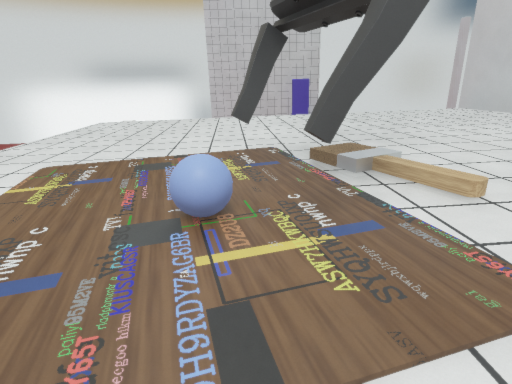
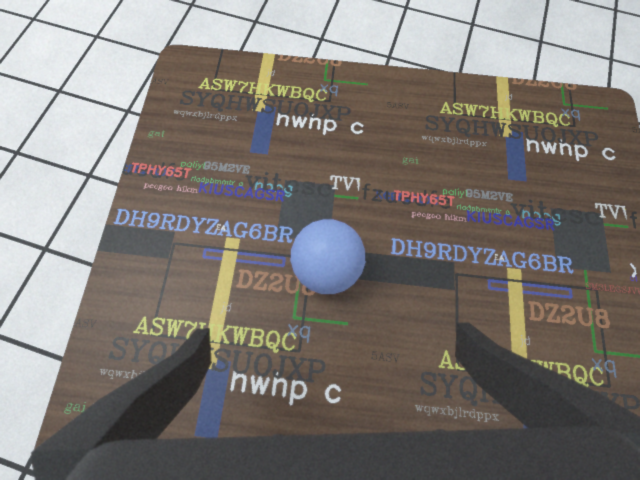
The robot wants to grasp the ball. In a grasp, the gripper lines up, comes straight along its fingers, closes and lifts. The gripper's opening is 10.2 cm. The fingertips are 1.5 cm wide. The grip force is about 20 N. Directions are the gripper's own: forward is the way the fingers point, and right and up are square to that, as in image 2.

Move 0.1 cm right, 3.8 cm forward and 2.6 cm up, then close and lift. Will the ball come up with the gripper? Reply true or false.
false

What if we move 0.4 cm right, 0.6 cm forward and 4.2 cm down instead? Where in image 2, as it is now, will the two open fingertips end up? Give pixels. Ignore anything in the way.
(227, 429) and (454, 422)

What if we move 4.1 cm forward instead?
(229, 312) and (427, 307)

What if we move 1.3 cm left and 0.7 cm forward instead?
(185, 339) and (421, 334)

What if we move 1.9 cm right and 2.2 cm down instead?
(259, 393) and (497, 387)

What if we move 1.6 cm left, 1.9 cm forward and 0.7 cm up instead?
(183, 315) and (406, 310)

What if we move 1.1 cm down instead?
(212, 369) and (454, 363)

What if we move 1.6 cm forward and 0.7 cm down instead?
(219, 345) and (442, 340)
